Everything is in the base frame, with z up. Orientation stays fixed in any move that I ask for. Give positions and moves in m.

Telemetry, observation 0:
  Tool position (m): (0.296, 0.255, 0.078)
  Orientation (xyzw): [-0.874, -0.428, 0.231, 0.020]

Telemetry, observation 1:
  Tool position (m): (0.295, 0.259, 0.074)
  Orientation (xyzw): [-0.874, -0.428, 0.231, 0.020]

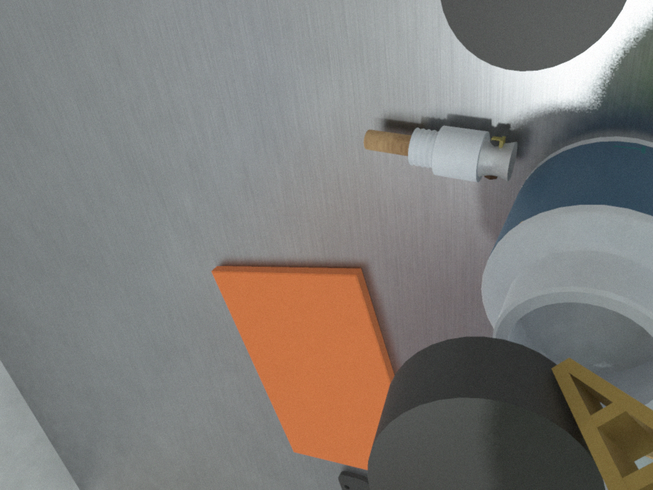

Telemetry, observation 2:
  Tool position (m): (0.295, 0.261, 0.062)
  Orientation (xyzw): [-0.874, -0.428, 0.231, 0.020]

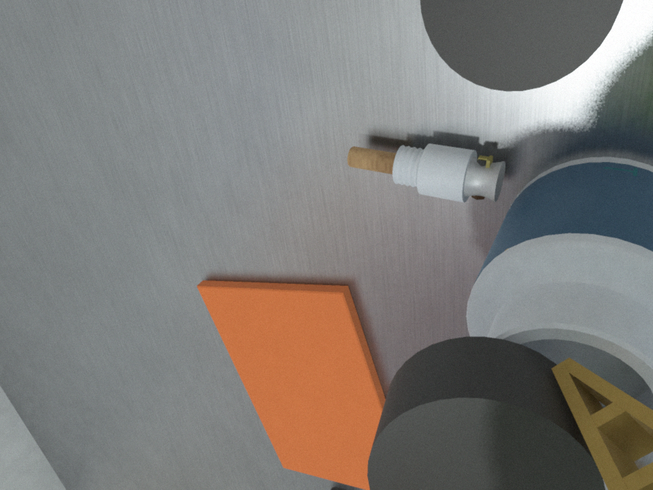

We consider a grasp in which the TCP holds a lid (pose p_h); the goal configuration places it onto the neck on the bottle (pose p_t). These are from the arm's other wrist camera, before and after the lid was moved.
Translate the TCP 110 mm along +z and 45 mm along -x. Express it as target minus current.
(-0.045, 0.000, 0.110)
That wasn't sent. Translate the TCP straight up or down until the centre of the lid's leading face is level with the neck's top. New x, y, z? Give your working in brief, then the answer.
Now at (0.295, 0.261, 0.062)
Move by (0.000, 0.000, -0.008)
x: 0.295 + 0.000 = 0.295
y: 0.261 + 0.000 = 0.261
z: 0.062 - 0.008 = 0.054
=> (0.295, 0.261, 0.054)
